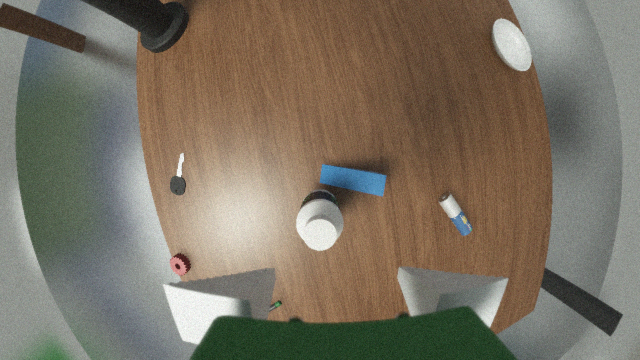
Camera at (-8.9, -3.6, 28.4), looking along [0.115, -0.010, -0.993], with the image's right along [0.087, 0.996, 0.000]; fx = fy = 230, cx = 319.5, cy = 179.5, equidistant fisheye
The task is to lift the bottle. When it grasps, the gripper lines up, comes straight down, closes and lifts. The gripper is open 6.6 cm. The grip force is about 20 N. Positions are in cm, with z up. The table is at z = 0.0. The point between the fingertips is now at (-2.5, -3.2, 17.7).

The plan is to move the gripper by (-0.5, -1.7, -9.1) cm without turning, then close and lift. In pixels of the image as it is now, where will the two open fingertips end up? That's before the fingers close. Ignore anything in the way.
(274, 219) and (347, 220)

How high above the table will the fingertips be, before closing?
8.7 cm

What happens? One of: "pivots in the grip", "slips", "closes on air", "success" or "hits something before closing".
success

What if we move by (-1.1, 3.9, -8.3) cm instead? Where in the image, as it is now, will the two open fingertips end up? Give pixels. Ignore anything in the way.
(336, 210) and (409, 209)

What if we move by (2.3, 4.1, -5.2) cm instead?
(345, 262) and (424, 257)

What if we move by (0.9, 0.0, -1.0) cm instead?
(280, 277) and (392, 276)

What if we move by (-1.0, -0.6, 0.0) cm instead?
(261, 258) and (388, 258)

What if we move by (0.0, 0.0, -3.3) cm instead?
(284, 249) and (382, 248)

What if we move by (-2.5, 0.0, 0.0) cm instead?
(268, 229) and (399, 229)

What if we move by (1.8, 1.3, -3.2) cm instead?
(306, 272) and (400, 270)

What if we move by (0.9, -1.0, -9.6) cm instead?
(285, 232) and (355, 232)
